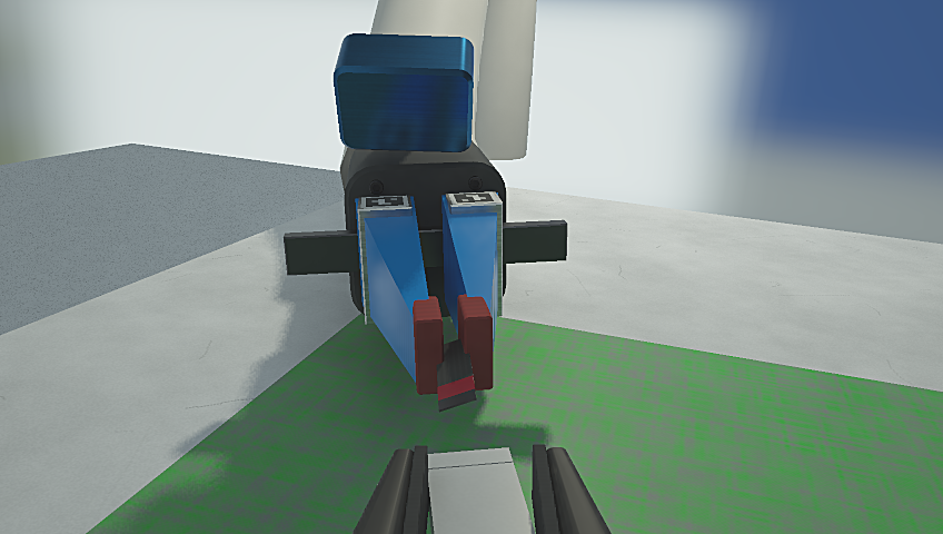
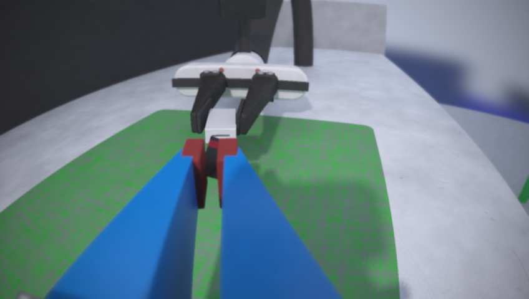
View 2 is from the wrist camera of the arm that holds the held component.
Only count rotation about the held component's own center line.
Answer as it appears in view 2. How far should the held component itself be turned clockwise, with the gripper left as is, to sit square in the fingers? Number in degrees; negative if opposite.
-18

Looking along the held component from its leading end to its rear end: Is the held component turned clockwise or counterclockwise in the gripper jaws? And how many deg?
18 deg counterclockwise

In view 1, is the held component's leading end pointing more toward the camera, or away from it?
toward
